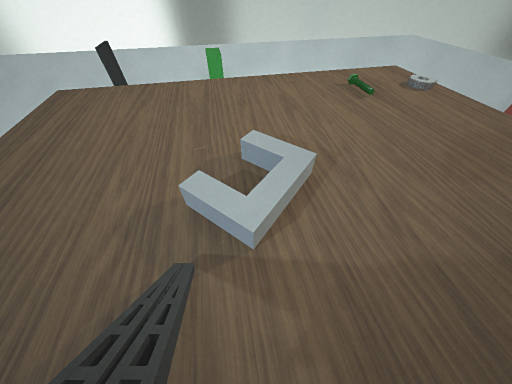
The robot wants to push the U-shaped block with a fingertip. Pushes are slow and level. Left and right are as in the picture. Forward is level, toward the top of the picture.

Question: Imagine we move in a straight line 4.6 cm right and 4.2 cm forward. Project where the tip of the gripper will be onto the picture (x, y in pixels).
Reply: [268, 203]

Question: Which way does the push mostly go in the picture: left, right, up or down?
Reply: right

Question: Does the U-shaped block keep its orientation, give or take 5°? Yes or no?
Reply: No
